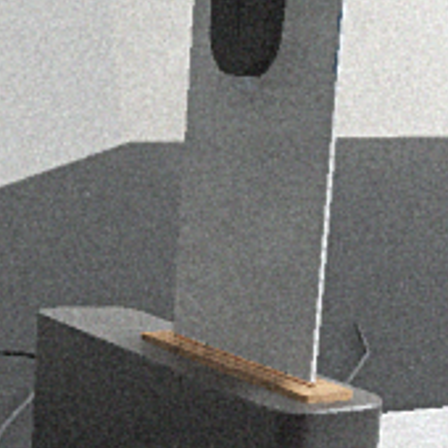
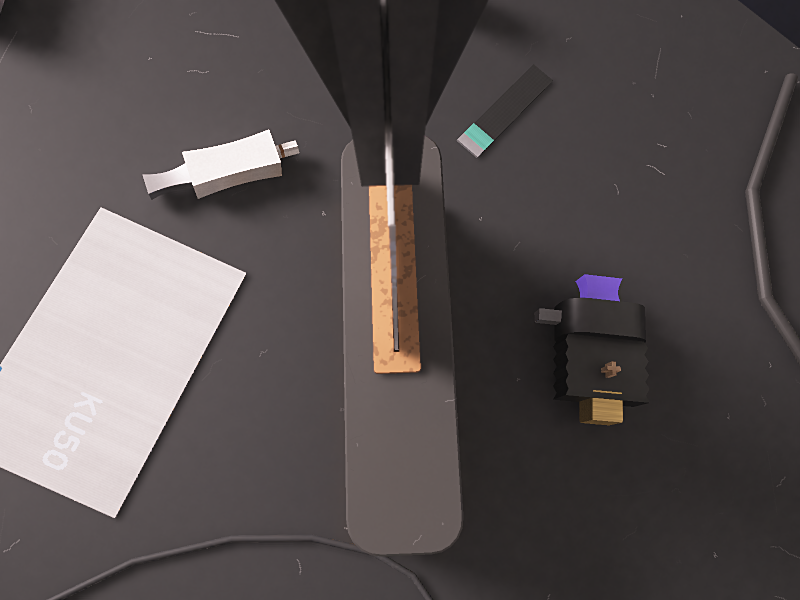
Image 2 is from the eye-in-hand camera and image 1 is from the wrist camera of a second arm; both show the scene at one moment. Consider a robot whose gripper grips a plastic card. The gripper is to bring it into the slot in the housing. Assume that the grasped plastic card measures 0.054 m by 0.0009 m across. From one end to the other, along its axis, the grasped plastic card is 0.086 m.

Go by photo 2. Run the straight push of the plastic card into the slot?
Yes. It's lined up and straight, so slide it straight in.
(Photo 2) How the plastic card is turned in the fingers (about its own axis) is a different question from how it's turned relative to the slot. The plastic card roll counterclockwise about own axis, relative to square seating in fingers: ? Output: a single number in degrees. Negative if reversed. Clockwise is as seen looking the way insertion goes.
0
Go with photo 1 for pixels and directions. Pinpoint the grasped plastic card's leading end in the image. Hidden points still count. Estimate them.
[237, 355]
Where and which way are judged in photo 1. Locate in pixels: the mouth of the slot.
[237, 358]
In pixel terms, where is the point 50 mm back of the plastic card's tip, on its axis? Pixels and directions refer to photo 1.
[254, 122]
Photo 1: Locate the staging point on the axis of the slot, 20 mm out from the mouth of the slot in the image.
[243, 267]
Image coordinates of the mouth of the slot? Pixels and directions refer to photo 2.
[392, 253]
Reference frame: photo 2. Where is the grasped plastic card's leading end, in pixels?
[392, 252]
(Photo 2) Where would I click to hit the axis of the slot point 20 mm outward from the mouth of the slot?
[391, 225]
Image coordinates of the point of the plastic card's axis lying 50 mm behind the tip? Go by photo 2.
[389, 167]
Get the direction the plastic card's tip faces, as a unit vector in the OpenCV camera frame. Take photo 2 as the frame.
[0.00, 0.27, 0.96]
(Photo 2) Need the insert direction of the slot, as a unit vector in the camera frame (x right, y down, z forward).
[0.00, 0.27, 0.96]
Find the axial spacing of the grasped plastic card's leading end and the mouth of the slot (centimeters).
0.1 cm
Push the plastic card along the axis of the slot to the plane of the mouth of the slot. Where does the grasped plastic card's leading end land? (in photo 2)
[392, 253]
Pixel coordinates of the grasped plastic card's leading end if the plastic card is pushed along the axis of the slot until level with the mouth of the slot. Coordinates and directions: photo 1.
[237, 358]
